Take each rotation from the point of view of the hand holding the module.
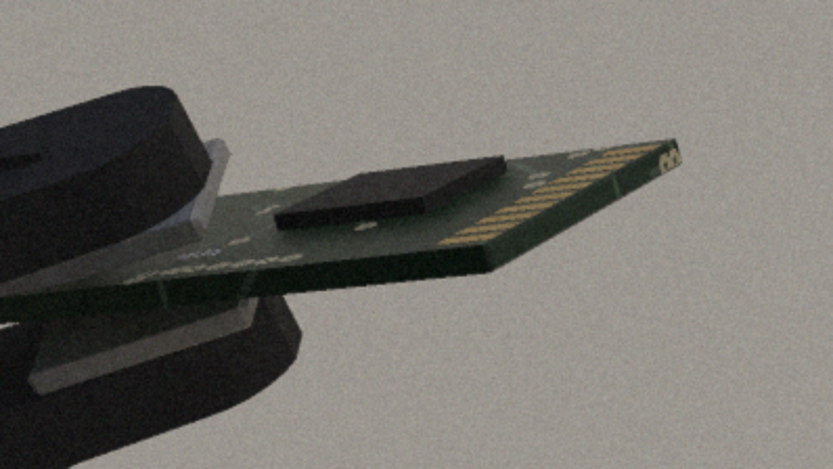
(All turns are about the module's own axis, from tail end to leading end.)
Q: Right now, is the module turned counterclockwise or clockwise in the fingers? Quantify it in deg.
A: 17° counterclockwise
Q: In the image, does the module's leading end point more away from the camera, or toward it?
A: Toward
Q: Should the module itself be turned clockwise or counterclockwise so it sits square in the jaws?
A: Clockwise
